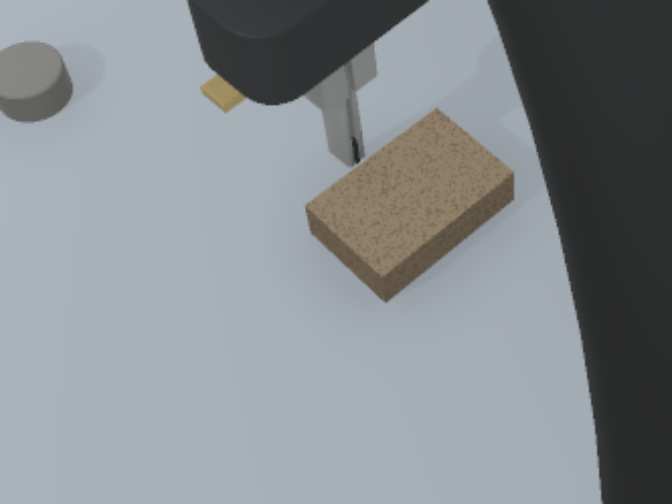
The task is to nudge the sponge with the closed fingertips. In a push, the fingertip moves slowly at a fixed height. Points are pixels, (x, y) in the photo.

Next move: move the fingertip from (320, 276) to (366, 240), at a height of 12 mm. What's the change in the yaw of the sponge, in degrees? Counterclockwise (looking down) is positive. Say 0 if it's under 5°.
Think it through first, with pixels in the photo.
In the photo, it goes mostly right.
The center of mass is at (411, 202).
The push's line passes through the center of mass.
Pushing right, through the center of mass, slides it with almost no turn.
Answer: 0
